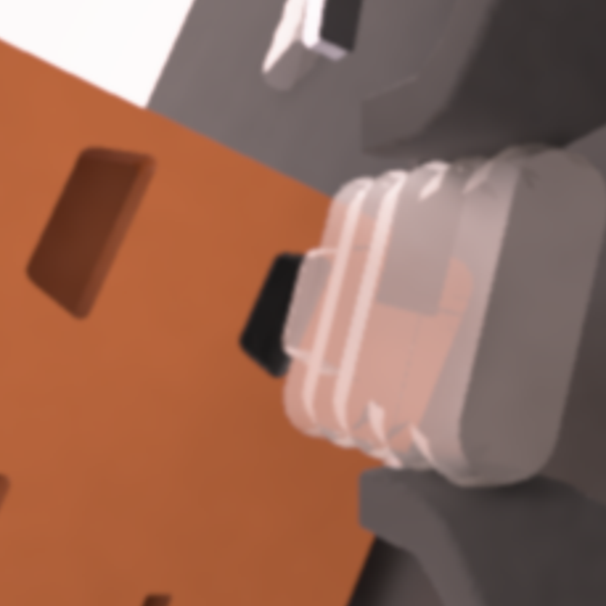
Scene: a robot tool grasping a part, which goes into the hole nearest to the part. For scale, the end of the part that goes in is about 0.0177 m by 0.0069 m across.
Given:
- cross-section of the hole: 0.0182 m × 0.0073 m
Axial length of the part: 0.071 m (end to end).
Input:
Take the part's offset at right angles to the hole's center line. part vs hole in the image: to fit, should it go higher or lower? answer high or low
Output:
low
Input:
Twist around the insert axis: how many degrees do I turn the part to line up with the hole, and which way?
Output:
9°, clockwise
